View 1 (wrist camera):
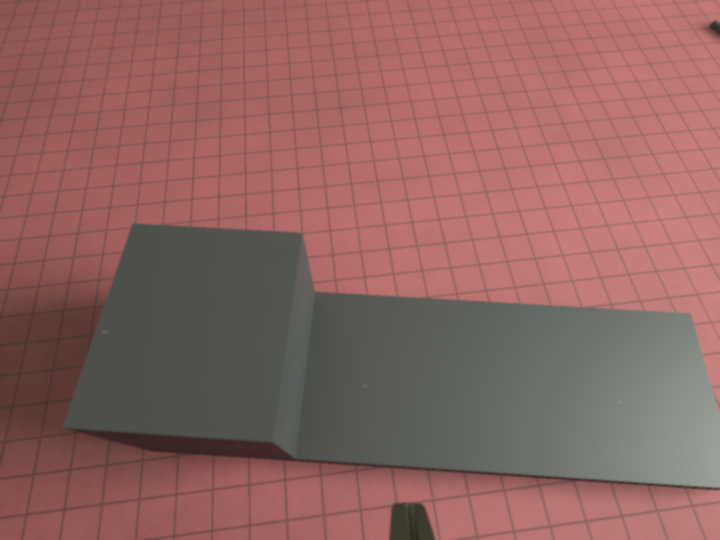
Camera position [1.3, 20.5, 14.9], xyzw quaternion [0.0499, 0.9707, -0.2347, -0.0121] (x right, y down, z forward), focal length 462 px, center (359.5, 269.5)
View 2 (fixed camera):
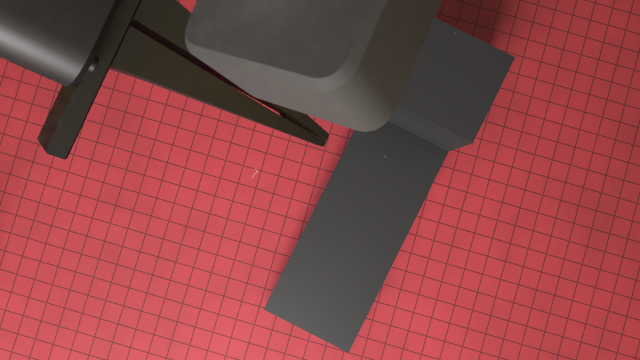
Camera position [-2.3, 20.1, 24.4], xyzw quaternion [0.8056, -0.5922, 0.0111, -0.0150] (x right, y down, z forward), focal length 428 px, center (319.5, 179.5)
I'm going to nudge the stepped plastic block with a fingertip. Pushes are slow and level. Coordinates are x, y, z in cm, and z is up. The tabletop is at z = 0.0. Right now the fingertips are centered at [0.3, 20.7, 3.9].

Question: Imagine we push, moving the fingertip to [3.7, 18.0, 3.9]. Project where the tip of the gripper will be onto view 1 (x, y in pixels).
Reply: [248, 396]

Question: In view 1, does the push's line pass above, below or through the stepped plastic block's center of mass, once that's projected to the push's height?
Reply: Below it

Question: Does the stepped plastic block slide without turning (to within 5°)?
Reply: No.

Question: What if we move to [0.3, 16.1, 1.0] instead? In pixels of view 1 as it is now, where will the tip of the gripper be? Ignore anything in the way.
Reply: [377, 346]

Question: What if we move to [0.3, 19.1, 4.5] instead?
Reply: [398, 429]
